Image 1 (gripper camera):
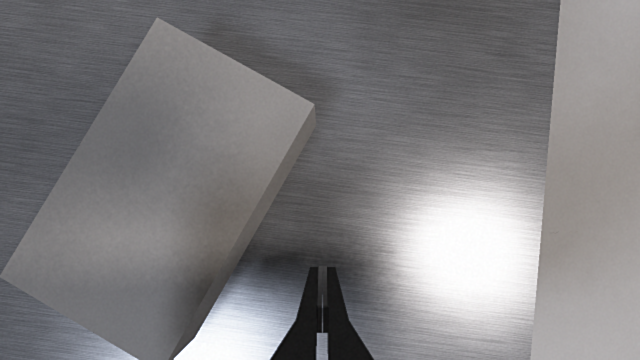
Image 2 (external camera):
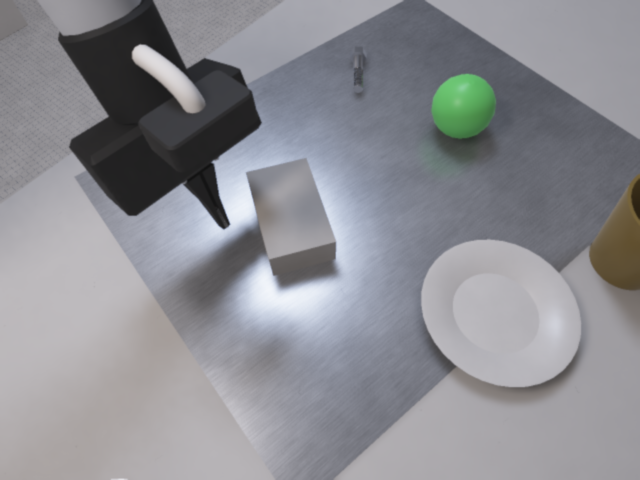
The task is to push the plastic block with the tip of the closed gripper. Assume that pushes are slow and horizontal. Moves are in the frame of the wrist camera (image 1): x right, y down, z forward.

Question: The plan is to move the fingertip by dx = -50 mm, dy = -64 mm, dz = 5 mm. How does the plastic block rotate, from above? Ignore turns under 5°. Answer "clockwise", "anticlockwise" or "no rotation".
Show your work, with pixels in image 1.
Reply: The push goes from (322, 277) to (188, 101).
In image 1, it goes mostly up.
The center of mass is at (177, 191). Projected to the push's height, it's at (167, 190).
The push's line passes right of the center of mass.
Pushing up, right of the center of mass, turns it counterclockwise.
Answer: anticlockwise

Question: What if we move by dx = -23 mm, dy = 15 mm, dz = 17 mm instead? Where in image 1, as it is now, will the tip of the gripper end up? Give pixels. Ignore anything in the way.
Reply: (265, 304)

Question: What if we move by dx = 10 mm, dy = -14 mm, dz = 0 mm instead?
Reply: (350, 237)

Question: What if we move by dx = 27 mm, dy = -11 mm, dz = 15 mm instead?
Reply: (389, 241)

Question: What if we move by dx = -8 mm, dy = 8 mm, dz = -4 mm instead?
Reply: (300, 302)

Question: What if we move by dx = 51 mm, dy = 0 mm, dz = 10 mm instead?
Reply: (454, 270)
